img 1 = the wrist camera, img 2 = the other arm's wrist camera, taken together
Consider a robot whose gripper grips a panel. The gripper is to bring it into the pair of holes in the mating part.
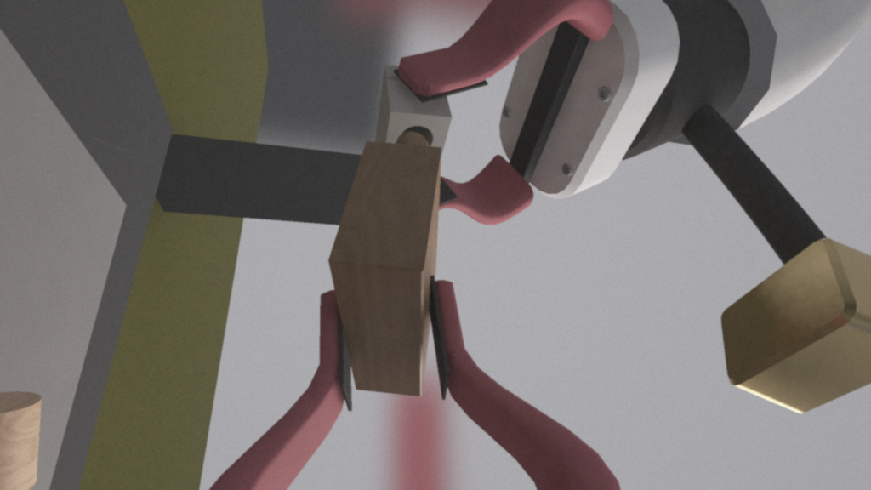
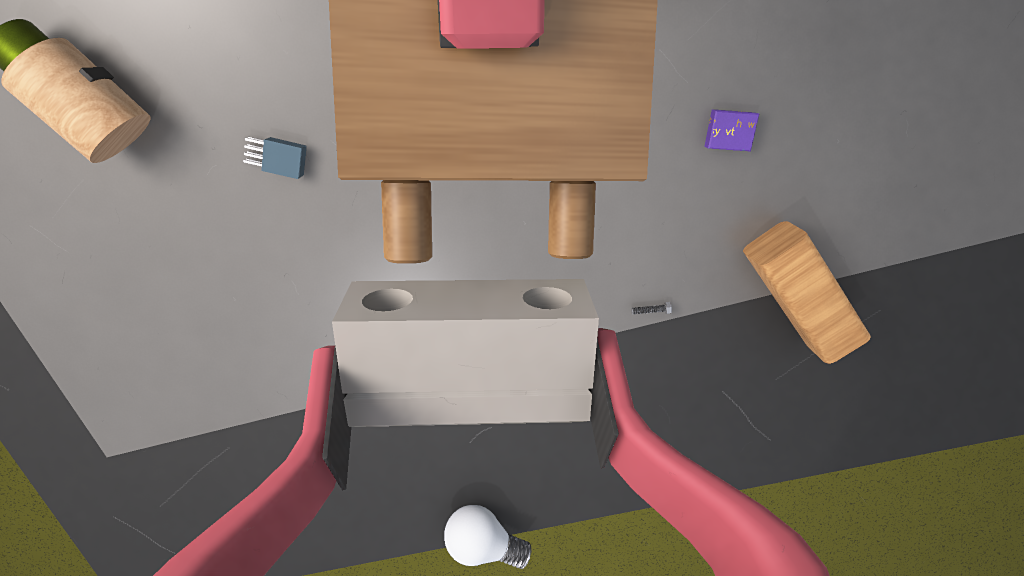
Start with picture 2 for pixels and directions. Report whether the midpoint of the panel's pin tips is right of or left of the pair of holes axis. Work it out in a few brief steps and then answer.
Leading end at (491, 258), pair of holes at (467, 298)
Gap along the axis ≈ 8.1 mm
Pushed straight in, it lands at (492, 298)
Its miss has a component of 24.2 px right
Scale that way ≈ 5.33 px/mm
Offset = 24.2 / 5.33 = 4.5 mm
Answer: right
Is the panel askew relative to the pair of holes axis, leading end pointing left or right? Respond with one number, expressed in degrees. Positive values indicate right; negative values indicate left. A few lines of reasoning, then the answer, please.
Leading end at (491, 258)
30 mm back along its center line: (492, 84)
If it were straight, that would be at (491, 83)
The difference has a component of 2.4 px right
At about 6.07 px/mm, that's 2.4 / 6.07 = 0.4 mm
Its back end leans asin(0.4 / 30) = 1° that way, so its leading end points left
Answer: -1
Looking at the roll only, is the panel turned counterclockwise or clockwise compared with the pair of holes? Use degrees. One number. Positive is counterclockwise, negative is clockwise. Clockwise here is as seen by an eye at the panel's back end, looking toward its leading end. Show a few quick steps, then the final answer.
Across its leading end, its midline runs from (385, 260) to (590, 255)
Matched to the pair of holes, that would run from (386, 257) to (595, 258)
So it's rolled about 10° counterclockwise
Answer: 10
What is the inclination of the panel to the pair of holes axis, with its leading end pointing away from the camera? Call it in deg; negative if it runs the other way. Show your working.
If it were straight, the panel would be seen about 67° from end-on
It's seen about 81° from end-on
Its back end leans 81 - 67 = 14° away from the camera, so its leading end points toward the camera
Answer: -14
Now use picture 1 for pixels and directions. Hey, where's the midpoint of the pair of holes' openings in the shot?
(408, 179)
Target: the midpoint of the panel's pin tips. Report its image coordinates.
(412, 187)
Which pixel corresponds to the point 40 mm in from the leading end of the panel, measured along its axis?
(390, 304)
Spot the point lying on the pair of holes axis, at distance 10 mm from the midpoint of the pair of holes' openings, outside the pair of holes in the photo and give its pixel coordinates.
(411, 203)
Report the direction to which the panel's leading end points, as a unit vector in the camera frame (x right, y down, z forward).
[0.10, -0.74, 0.66]
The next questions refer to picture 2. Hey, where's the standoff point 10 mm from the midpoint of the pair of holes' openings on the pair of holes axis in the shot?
(466, 248)
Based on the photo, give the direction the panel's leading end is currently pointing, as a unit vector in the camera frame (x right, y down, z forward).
[-0.01, 0.98, 0.21]
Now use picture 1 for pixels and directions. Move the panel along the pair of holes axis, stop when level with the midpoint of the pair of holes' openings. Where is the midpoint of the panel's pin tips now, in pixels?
(410, 167)
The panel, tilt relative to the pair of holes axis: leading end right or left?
right
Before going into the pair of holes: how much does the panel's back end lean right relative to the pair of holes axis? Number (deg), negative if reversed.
-13
